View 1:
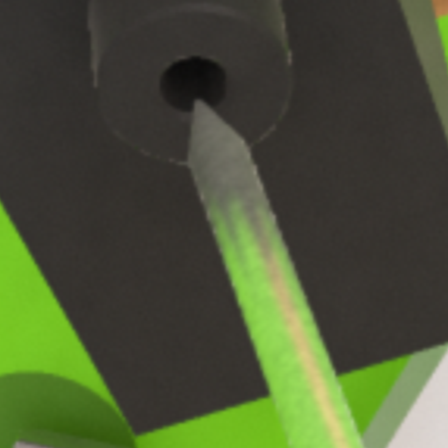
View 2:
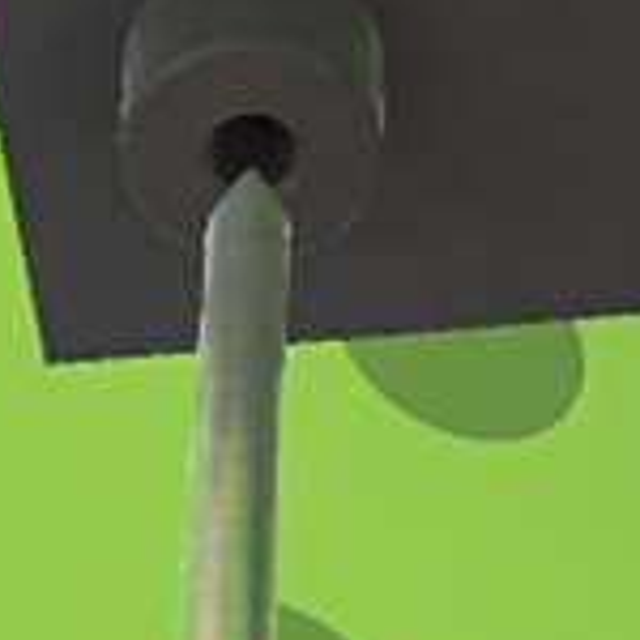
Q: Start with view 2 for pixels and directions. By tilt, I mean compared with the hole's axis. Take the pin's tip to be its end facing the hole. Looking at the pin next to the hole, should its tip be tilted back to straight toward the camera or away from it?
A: Its tip should be tilted back toward the camera.
